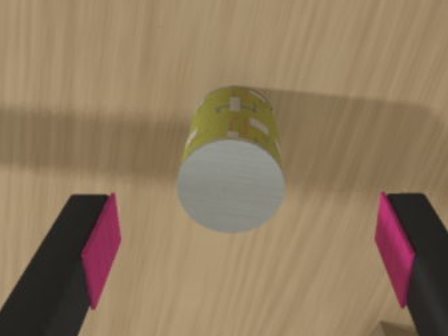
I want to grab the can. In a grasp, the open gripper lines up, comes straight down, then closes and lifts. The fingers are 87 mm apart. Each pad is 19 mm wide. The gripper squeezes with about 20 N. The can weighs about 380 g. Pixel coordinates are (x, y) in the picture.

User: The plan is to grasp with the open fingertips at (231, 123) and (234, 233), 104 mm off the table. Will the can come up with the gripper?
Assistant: Yes.
